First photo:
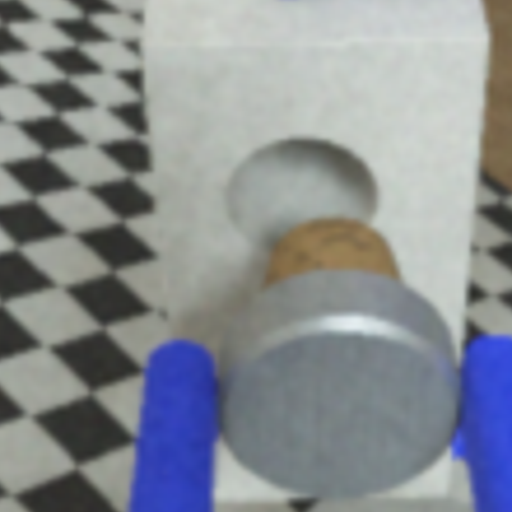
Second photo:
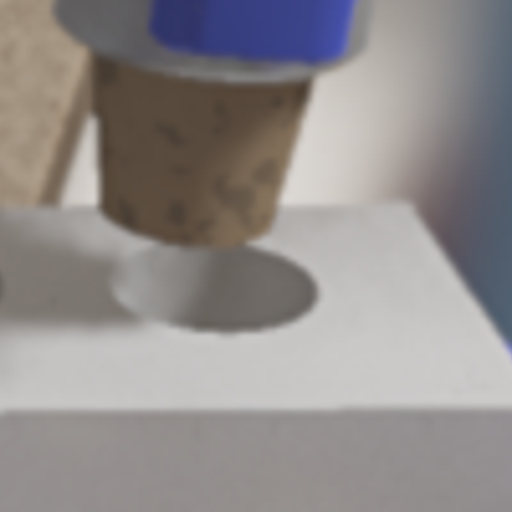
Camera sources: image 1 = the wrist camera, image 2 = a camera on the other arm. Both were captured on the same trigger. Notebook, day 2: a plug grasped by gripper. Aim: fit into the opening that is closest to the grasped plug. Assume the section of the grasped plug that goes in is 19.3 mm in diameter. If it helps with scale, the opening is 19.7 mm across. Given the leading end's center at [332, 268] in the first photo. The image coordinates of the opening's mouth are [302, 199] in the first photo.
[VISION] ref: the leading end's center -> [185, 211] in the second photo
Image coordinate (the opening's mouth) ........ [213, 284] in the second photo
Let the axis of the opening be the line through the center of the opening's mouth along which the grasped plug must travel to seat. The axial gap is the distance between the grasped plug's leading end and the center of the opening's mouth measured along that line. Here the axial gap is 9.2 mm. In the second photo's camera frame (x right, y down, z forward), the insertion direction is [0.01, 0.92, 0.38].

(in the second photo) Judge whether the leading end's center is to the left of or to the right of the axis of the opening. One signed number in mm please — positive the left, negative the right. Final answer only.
3.0
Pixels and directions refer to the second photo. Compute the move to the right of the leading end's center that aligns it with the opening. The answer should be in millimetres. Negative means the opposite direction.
3.0
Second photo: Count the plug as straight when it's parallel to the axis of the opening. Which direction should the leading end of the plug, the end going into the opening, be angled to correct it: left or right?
right
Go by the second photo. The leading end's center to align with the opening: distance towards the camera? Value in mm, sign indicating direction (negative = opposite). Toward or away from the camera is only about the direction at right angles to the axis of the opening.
-4.1
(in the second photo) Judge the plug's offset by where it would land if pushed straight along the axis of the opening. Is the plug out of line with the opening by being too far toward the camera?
Yes
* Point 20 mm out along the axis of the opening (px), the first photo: [305, 306]
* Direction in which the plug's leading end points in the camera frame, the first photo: [-0.01, -0.57, 0.82]
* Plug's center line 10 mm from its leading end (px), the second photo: [197, 107]
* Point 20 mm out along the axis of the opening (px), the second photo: [225, 84]
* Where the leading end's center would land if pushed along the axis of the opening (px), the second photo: [180, 301]
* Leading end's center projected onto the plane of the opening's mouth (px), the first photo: [329, 221]
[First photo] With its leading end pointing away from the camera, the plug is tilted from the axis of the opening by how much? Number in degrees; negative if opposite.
3.8
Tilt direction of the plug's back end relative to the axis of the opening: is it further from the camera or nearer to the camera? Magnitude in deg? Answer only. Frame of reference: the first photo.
Nearer, 3.8°
